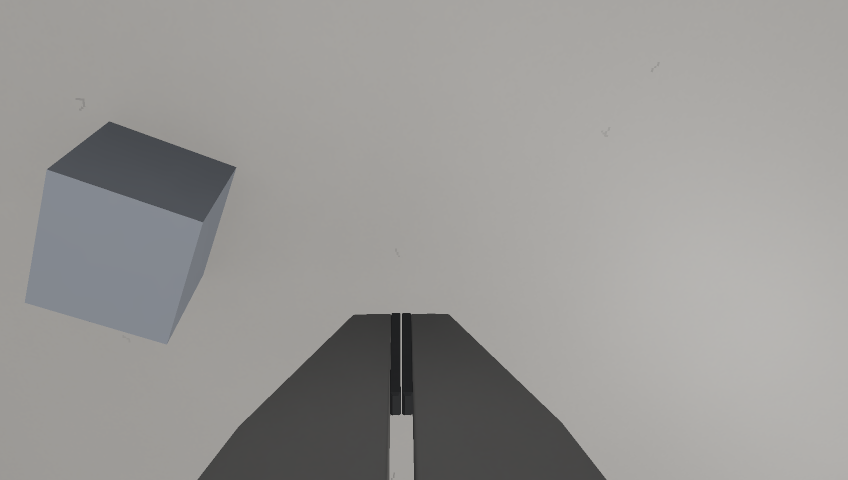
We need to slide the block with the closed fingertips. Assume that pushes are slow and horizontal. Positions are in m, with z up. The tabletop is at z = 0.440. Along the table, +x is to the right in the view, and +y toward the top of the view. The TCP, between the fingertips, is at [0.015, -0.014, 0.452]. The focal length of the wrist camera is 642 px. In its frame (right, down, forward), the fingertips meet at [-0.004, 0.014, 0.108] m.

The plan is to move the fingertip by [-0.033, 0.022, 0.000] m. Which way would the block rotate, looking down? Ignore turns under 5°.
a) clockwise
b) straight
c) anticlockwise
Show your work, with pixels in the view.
The push goes from [401, 322] to [179, 207].
In the view, it goes mostly left.
The center of mass is at [137, 230]. Projected to the push's height, it's at [134, 234].
The push's line passes above the center of mass.
Pushing left, above the center of mass, turns it counterclockwise.
Answer: c
